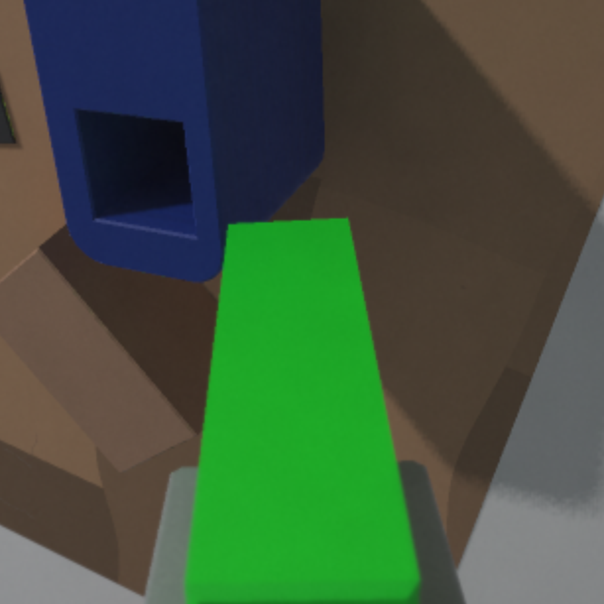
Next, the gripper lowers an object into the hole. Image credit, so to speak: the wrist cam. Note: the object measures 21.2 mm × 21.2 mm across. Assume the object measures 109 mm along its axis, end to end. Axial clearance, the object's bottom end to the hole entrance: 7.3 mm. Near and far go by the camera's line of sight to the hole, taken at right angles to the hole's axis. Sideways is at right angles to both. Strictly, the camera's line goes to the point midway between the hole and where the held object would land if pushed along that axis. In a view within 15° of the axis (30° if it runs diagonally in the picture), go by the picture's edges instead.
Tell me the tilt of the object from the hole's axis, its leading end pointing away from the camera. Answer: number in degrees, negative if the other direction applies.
26
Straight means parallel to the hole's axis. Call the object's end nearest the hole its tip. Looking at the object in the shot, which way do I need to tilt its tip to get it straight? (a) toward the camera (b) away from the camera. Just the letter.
a
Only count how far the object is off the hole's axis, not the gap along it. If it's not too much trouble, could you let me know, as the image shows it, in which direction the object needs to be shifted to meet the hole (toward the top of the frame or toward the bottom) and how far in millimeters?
Toward the top of the frame, 34 mm
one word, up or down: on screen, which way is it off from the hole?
down
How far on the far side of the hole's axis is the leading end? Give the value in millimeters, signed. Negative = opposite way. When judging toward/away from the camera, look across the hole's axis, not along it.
-16
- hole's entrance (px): (136, 174)
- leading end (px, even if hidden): (289, 274)
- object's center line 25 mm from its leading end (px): (291, 328)
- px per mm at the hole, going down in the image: 5.2
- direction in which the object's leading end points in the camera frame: [0.08, -0.46, 0.89]
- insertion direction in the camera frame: [0.48, -0.58, 0.66]
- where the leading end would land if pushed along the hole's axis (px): (306, 255)
